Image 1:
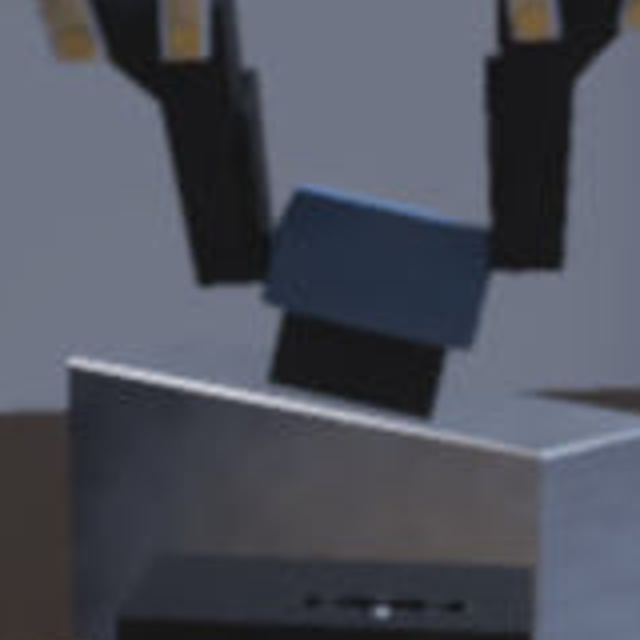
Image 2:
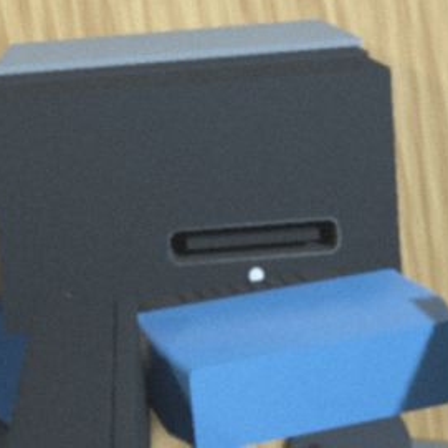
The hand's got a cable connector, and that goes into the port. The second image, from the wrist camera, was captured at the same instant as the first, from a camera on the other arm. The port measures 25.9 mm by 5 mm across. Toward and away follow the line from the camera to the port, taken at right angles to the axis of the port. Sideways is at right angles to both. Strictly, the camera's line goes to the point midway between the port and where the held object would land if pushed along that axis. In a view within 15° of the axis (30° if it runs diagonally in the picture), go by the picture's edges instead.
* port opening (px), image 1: (384, 604)
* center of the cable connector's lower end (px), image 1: (349, 400)
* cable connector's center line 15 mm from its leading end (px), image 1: (371, 304)
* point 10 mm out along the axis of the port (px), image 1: (385, 541)
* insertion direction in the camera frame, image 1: [0.00, 0.97, 0.25]
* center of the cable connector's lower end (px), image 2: (237, 301)
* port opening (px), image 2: (253, 241)
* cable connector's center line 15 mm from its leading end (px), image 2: (279, 338)
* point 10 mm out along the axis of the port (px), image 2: (262, 260)
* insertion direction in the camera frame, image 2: [0.00, -0.11, 0.99]
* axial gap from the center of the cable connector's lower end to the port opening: 31 mm
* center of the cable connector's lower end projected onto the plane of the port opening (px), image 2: (214, 232)
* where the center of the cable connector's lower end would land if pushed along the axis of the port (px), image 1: (347, 599)
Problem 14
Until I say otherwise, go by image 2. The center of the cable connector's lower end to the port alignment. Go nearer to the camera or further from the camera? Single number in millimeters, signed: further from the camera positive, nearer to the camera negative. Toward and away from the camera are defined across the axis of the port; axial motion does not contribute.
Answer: 3
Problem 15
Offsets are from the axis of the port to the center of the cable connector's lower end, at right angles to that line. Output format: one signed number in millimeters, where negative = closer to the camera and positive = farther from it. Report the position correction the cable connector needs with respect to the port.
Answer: 3
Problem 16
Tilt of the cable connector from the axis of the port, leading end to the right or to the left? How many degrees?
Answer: 12° left
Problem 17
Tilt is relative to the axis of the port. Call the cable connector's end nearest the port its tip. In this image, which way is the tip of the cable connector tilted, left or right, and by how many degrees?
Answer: Left, 12 degrees
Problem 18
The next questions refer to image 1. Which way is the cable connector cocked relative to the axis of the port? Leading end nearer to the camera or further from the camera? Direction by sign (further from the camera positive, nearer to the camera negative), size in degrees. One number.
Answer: -1
